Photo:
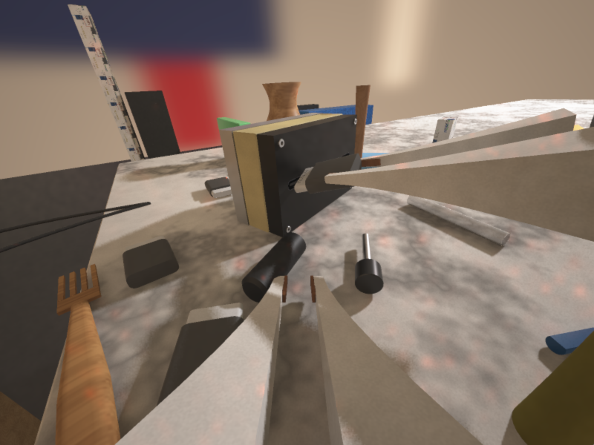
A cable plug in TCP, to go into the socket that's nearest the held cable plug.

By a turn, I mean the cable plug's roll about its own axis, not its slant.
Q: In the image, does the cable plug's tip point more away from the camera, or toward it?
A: away

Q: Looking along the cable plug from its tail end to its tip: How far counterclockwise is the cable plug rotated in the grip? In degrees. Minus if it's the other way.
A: 18

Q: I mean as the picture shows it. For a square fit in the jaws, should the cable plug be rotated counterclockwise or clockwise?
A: clockwise
